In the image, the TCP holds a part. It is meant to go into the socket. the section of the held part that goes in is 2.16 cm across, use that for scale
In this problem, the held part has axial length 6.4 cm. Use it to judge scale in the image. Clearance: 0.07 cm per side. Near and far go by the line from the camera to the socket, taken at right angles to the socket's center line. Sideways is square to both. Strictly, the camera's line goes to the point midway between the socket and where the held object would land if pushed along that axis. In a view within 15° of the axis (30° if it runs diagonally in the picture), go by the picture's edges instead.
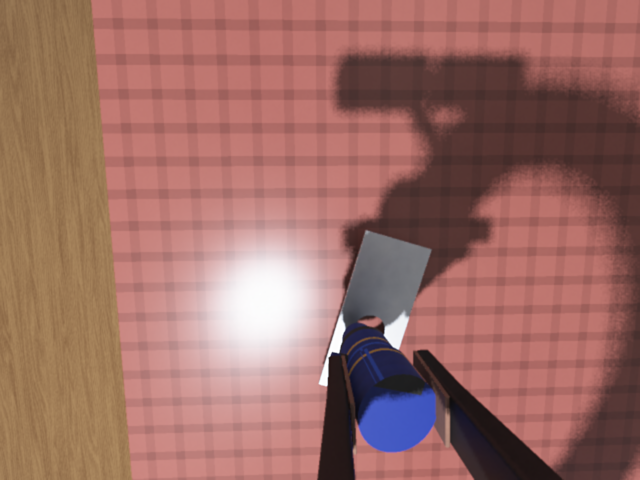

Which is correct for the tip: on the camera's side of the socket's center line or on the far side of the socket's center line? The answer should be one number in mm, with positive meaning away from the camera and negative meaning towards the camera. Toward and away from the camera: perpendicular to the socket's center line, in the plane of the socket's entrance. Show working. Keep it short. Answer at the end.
Tip at (356, 337), socket at (369, 330)
Gap along the axis ≈ 10.0 mm
Pushed straight in, it lands at (354, 330)
Its miss has a component of 6.0 px towards the camera
Scale that way ≈ 1.32 px/mm
Offset = 6.0 / 1.32 = 4.5 mm
Answer: -4.5
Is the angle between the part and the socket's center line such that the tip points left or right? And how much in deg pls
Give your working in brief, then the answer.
Tip at (356, 337)
50 mm back along its center line: (385, 389)
If it were straight, that would be at (374, 390)
The difference has a component of 10.2 px right
At about 2.08 px/mm, that's 10.2 / 2.08 = 4.9 mm
Its tail end leans asin(4.9 / 50) = 6° that way, so its tip points left
Answer: left, 6°
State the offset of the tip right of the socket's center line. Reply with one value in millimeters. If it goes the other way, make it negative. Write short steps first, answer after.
Tip at (356, 337), socket at (369, 330)
Gap along the axis ≈ 10.0 mm
Pushed straight in, it lands at (354, 330)
Its miss has a component of 13.9 px left
Scale that way ≈ 1.38 px/mm
Offset = 13.9 / 1.38 = 10.1 mm
Answer: -10.1
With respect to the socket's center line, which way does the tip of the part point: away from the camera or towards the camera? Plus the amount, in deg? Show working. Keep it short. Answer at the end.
If it were straight, the part would be seen about 29° from end-on
It's seen about 32° from end-on
Its tail end leans 32 - 29 = 3° away from the camera, so its tip points towards the camera
Answer: towards, 3°
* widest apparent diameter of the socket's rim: 32 px
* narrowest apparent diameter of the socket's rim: 30 px
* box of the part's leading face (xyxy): [342, 322, 371, 351]
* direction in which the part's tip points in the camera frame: [-0.13, -0.09, 0.99]
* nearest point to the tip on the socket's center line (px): (372, 337)
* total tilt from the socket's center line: 6°
